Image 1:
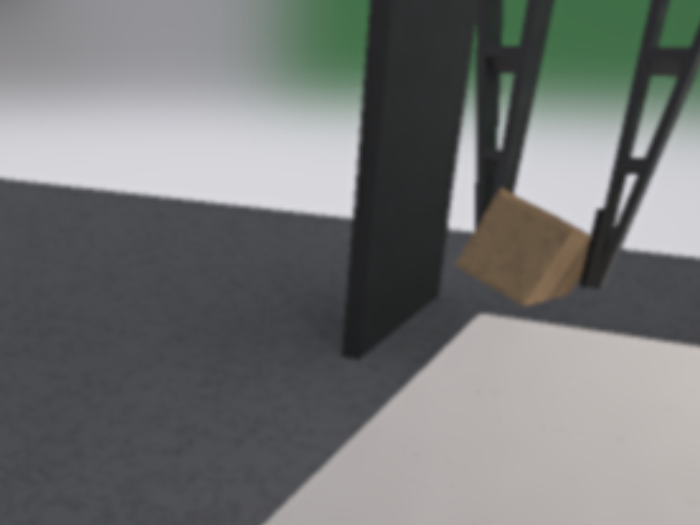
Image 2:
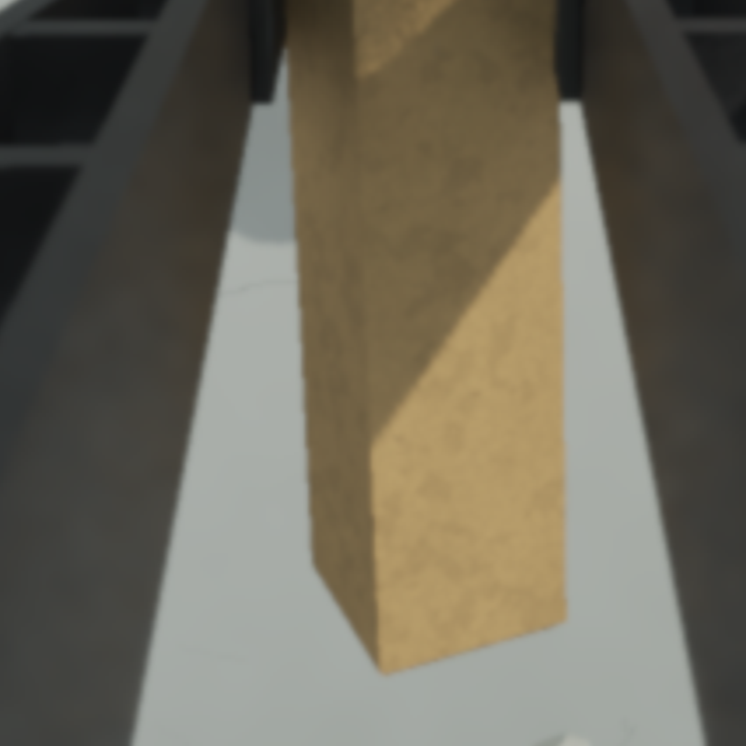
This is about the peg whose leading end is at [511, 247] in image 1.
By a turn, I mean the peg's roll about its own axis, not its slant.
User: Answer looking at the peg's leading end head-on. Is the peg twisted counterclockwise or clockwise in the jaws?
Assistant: clockwise
